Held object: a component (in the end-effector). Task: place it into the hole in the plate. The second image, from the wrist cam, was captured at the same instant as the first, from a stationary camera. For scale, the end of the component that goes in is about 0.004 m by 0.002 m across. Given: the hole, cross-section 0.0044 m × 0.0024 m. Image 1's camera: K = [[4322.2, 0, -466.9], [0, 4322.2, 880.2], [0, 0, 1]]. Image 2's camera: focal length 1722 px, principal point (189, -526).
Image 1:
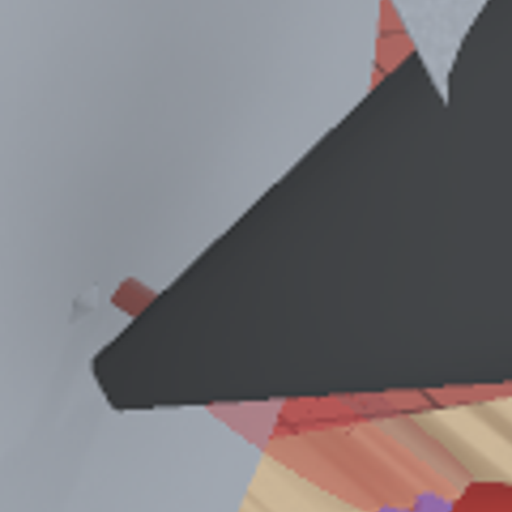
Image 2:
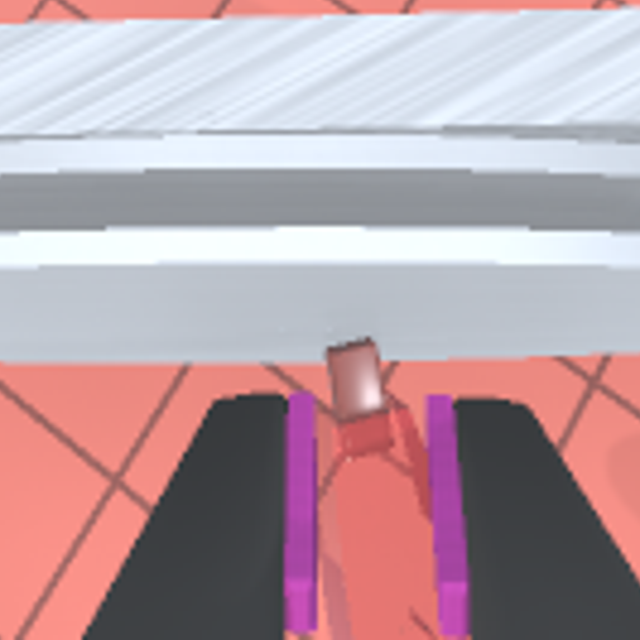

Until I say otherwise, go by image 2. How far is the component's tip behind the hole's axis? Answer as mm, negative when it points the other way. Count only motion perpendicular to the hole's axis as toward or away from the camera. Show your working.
Image 2: tip at (350, 345), hole at (305, 328)
Image 1: tip at (120, 289), hole at (84, 304)
Let g be the gap along the axis, d the offset away from image 2's camera, and s the offset to the right in image 2
s ≈ 3.5 mm
In image 2 it looks 1.3 mm out along the axis: 1.0 g + 0.06 d = 1.3
In image 1 it looks -2.2 mm across the axis (down is positive): 0.88 d - 0.47 s = -2.2
Solving: g = 1.3 mm, d = -0.6 mm
Answer: -0.6

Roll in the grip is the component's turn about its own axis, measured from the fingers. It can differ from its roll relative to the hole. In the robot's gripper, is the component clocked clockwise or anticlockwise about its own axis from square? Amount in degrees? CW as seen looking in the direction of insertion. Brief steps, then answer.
Across its tip, its midline runs from (326, 351) to (374, 339)
Square in the fingers, that would run from (325, 349) to (375, 342)
So it's rolled about 18° clockwise
Answer: Clockwise, 18°

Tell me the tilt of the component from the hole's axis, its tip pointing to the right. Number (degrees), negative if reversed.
-8

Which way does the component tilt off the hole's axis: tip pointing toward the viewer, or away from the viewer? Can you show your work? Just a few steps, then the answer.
If it were straight, the component would be seen about 87° from end-on
It's seen about 106° from end-on
Its rear end leans 106 - 87 = 19° away from the viewer, so its tip points toward the viewer
Answer: Toward

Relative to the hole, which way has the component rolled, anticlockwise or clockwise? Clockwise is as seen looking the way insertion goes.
Clockwise
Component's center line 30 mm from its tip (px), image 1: (421, 488)
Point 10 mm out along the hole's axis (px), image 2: (310, 473)
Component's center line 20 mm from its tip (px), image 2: (397, 624)
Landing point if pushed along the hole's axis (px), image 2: (349, 327)
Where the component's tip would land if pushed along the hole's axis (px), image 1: (106, 283)

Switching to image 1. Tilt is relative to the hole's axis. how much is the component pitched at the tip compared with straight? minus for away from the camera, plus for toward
+16°

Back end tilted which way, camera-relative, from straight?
Away from the camera.
